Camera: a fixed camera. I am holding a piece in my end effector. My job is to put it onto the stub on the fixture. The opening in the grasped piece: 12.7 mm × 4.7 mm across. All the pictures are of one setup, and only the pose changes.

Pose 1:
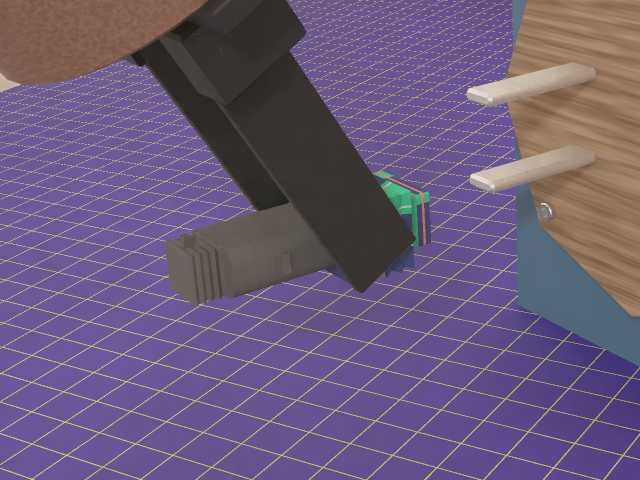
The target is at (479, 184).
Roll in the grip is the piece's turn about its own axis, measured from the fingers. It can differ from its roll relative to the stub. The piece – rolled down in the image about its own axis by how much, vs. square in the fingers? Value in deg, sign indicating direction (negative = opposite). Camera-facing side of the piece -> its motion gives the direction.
0
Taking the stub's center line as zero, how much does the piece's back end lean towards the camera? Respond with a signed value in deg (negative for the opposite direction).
0
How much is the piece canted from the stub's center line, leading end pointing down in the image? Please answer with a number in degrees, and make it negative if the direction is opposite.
0
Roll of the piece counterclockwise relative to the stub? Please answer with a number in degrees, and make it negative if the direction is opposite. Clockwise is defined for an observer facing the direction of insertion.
0
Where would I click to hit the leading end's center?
(405, 206)

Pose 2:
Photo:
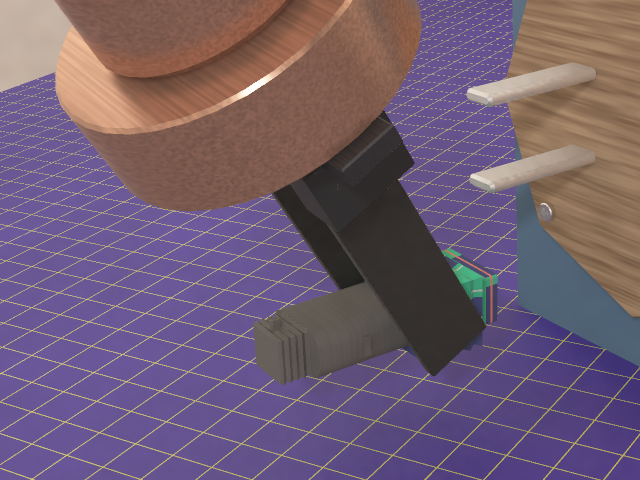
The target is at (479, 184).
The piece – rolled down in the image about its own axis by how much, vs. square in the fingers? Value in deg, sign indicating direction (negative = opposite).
-5
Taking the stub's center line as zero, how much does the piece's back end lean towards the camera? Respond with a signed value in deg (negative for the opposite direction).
0
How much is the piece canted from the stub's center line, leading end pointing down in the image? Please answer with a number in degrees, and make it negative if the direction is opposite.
0
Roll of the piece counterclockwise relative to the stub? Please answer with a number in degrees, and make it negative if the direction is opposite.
-2
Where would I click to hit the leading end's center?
(473, 283)

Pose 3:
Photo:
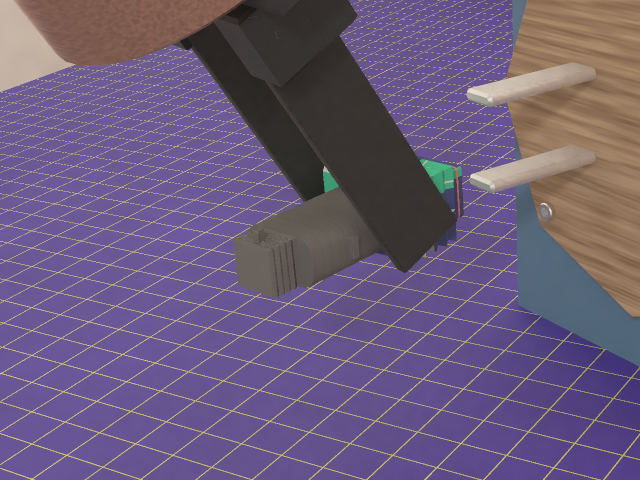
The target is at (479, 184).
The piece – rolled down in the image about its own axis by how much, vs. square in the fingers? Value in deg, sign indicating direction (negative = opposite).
0
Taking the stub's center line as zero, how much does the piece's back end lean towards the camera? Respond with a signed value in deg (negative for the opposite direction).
12
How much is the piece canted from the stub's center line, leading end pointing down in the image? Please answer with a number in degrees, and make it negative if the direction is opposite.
-7
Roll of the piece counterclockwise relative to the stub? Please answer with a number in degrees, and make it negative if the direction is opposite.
0
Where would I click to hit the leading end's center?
(431, 183)

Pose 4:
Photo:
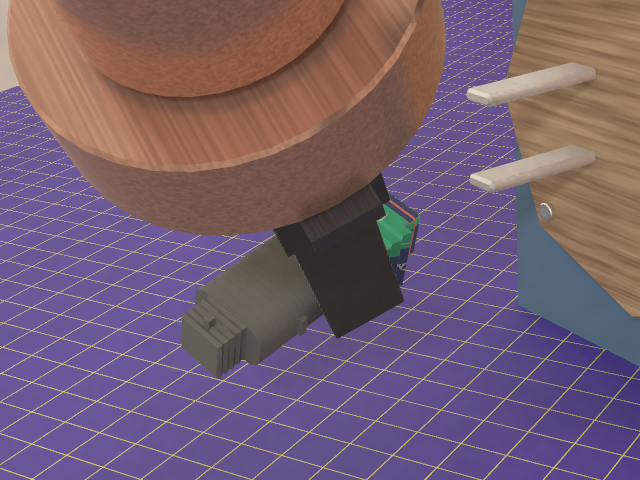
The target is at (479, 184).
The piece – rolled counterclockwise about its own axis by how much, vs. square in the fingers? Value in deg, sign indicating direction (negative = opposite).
6
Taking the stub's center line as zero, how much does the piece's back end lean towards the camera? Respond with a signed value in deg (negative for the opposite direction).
5
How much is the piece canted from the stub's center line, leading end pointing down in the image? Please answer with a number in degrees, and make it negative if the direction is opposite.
-16
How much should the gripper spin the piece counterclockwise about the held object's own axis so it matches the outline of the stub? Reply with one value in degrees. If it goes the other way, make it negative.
26
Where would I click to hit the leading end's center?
(386, 211)

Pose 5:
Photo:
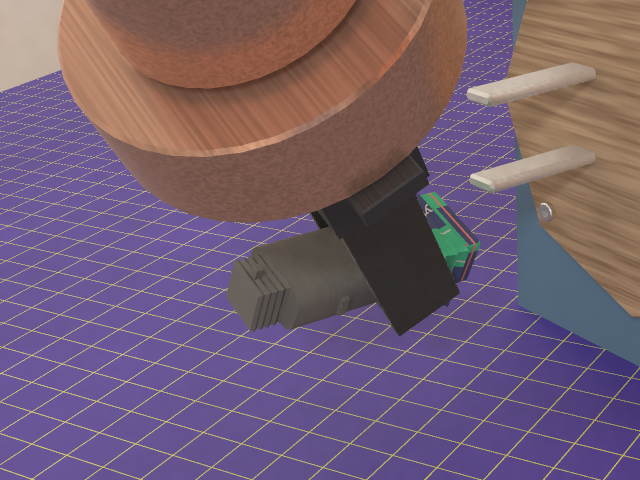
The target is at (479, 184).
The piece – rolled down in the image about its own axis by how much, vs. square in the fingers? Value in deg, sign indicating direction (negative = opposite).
0
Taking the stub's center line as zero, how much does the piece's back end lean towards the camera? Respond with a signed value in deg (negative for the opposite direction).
3
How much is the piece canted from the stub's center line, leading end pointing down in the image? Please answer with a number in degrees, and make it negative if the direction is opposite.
1
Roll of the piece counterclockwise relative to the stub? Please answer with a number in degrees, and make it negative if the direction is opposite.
-25
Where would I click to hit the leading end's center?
(450, 235)

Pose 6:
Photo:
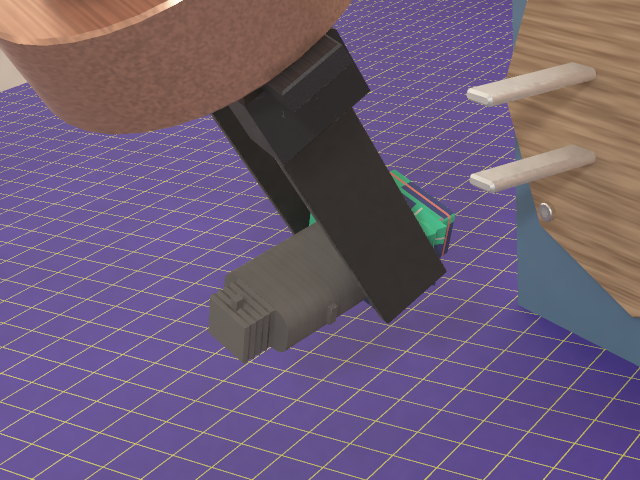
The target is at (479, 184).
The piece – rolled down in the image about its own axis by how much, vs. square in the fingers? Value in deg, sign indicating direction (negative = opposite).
13
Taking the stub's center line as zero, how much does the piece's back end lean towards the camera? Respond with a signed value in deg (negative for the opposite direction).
6
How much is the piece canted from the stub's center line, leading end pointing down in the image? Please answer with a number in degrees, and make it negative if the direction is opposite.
-12
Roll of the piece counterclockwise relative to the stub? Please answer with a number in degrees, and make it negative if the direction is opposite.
-23
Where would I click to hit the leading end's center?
(420, 210)

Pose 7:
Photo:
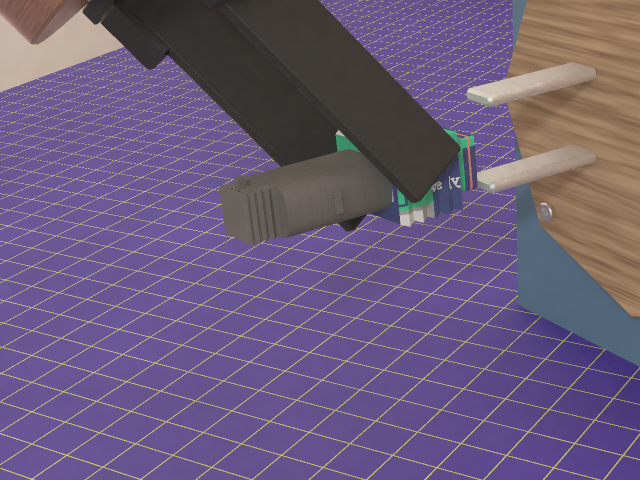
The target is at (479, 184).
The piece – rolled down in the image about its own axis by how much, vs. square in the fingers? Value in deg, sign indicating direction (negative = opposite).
24
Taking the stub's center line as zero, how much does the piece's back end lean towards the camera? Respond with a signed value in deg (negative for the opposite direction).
0
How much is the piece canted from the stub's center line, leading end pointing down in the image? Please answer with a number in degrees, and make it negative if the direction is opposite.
0
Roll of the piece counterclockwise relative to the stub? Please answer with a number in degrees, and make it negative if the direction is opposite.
4
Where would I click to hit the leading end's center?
(451, 154)
